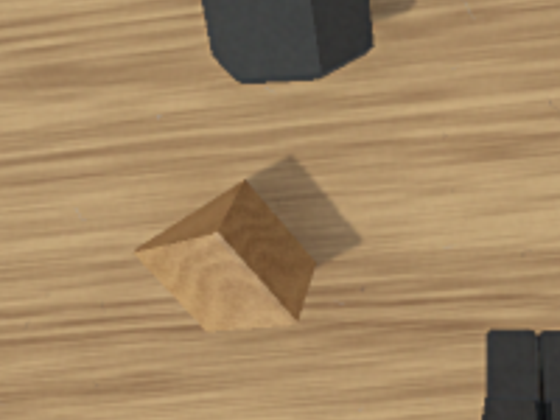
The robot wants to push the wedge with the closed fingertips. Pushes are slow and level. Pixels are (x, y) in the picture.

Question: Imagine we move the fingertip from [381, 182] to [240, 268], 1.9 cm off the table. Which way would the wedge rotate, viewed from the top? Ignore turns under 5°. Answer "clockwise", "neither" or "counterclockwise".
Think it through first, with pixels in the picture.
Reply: In the picture, it goes mostly left.
The center of mass is at [232, 265]. Projected to the push's height, it's at [228, 275].
The push's line passes through the center of mass.
Pushing left, through the center of mass, slides it with almost no turn.
Answer: neither
